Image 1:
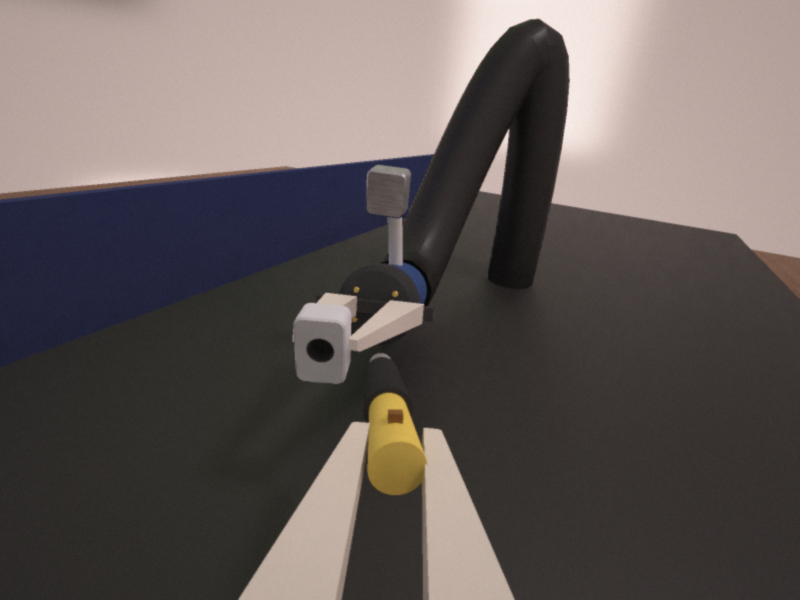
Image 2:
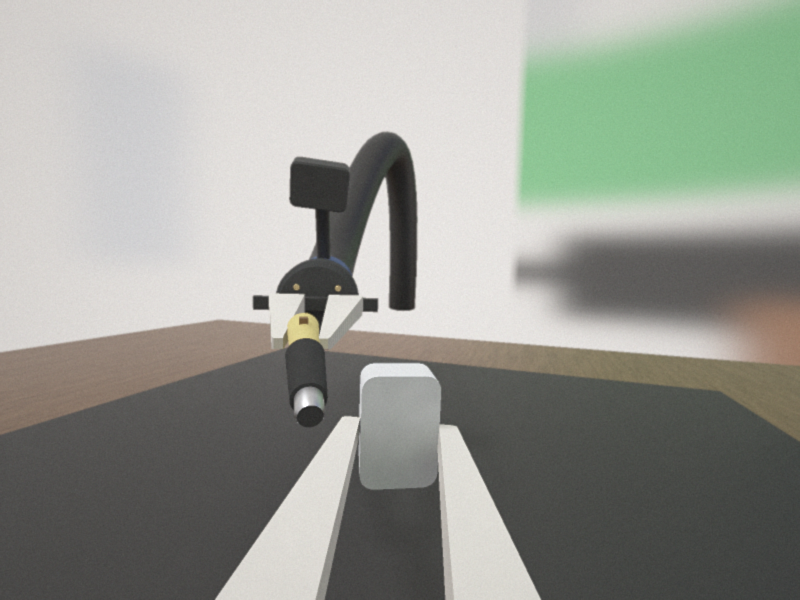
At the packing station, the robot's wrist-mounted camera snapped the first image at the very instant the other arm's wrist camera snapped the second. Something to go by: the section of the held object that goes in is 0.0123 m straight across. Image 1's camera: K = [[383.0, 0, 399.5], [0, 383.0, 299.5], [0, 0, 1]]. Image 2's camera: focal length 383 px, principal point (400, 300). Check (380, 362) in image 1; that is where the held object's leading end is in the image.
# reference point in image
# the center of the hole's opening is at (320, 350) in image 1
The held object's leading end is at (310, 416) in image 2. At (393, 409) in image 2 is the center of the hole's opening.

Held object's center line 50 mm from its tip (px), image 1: (387, 407)
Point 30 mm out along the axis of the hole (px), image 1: (305, 384)
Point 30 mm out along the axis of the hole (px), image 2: (386, 385)
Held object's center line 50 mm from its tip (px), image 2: (305, 358)
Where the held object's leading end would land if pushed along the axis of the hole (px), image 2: (309, 418)
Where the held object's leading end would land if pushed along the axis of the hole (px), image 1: (380, 360)
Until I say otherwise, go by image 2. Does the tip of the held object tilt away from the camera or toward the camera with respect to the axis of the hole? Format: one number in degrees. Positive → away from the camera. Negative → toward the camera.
+14
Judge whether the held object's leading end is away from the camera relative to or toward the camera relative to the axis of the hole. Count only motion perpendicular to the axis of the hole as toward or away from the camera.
Away
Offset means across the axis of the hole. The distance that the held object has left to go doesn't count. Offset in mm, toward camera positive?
-1.8 mm
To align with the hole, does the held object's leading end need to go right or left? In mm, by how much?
Right, 33.2 mm
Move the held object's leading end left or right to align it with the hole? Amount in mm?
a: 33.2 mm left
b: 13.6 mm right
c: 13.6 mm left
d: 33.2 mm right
d
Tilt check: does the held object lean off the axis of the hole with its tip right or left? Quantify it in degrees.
Right, 8 degrees
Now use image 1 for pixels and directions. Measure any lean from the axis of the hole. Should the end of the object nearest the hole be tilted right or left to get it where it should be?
right
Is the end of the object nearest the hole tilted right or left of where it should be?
left
